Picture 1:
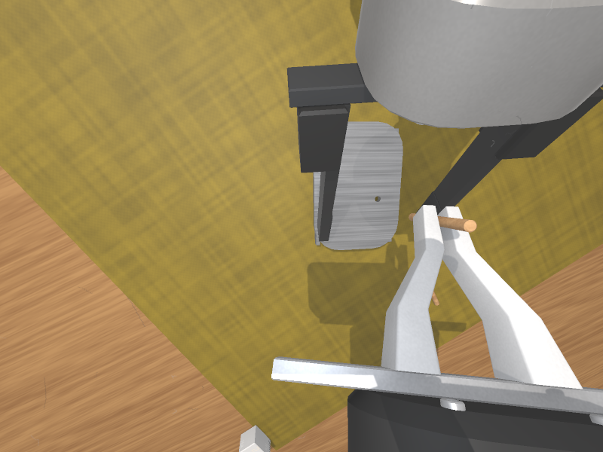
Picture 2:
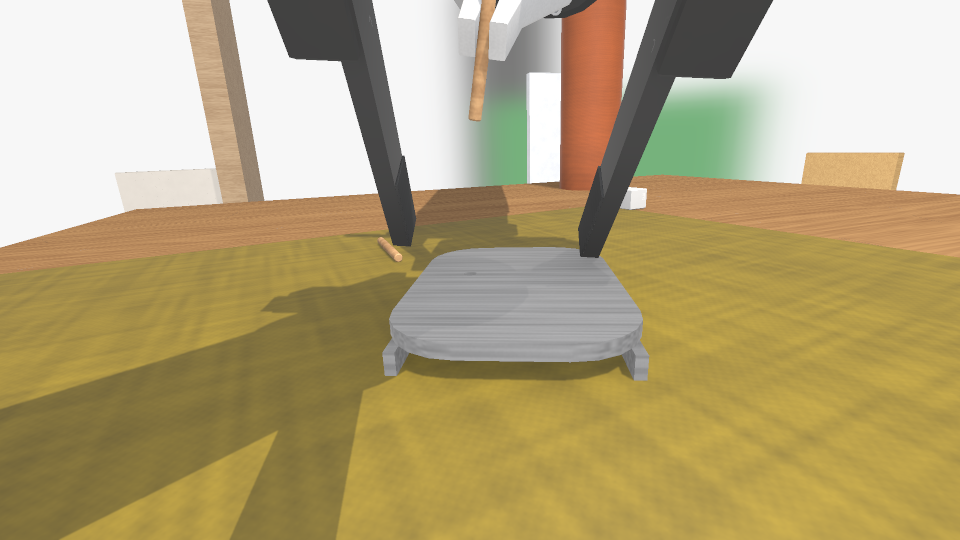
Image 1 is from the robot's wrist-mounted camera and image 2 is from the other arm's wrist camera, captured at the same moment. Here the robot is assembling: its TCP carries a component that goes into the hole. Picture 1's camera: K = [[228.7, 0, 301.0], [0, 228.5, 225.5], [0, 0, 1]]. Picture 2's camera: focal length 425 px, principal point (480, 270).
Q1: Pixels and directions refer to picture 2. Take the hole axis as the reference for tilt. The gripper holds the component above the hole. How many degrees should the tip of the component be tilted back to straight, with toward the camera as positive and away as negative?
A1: +7°
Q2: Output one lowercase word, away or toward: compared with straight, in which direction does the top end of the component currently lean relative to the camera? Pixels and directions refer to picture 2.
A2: toward
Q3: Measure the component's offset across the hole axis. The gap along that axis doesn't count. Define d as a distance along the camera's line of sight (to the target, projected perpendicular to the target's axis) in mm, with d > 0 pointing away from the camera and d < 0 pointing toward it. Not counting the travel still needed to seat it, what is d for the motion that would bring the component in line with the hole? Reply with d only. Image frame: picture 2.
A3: -4.8
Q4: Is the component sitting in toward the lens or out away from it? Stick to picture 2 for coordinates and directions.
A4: out
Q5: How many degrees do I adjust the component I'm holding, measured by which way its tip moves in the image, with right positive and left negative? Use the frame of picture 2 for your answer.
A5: 9°
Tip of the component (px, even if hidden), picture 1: (412, 217)
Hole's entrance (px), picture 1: (377, 199)
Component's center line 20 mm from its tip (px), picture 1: (430, 219)
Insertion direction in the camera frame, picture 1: [-0.11, -0.20, 0.97]
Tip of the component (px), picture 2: (474, 120)
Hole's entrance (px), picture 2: (470, 273)
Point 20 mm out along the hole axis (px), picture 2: (467, 216)
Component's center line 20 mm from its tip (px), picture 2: (482, 52)
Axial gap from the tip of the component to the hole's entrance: 50.7 mm
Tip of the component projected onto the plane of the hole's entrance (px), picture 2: (480, 269)
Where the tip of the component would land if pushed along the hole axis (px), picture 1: (373, 205)
